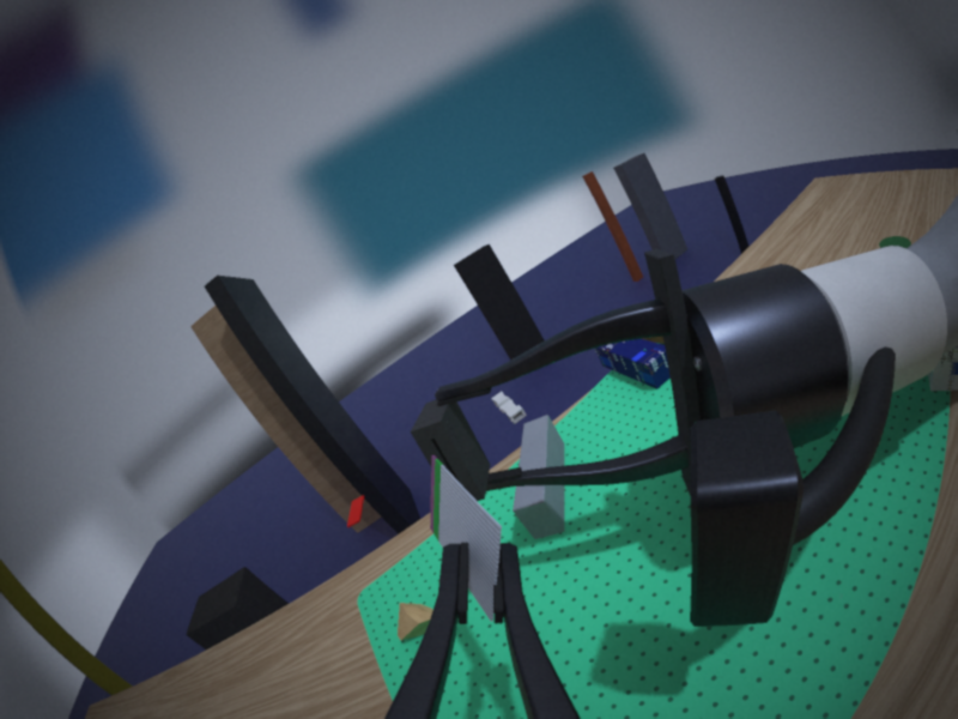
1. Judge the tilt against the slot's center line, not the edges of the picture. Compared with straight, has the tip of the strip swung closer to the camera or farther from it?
farther
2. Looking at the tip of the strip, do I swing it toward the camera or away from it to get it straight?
Toward
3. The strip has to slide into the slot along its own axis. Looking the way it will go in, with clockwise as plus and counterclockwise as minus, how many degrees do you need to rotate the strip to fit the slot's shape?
-30°
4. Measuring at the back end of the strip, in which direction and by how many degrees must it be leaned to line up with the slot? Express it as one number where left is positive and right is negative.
+23°
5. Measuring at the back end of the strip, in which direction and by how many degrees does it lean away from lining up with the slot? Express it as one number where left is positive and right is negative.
-23°
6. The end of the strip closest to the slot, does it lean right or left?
It leans left.
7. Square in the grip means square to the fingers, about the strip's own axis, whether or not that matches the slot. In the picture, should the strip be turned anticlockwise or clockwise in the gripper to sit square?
anticlockwise
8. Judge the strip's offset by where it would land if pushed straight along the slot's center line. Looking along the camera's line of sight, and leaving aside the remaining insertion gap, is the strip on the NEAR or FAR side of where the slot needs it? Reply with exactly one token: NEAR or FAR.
NEAR
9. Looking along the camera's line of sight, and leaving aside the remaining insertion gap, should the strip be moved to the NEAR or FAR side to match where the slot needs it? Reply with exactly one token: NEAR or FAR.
FAR
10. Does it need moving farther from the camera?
Yes.
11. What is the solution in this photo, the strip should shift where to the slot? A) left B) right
B
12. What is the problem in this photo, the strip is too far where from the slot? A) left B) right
A
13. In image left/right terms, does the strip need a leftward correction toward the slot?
No
